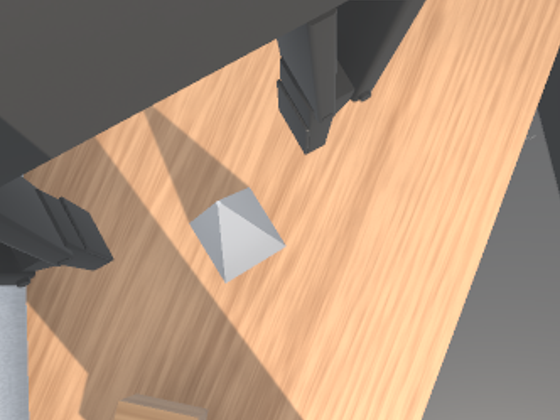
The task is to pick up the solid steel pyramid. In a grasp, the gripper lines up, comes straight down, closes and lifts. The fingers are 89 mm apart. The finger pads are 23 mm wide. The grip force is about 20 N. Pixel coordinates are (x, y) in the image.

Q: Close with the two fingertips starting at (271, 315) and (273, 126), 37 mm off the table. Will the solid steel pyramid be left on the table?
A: Yes.
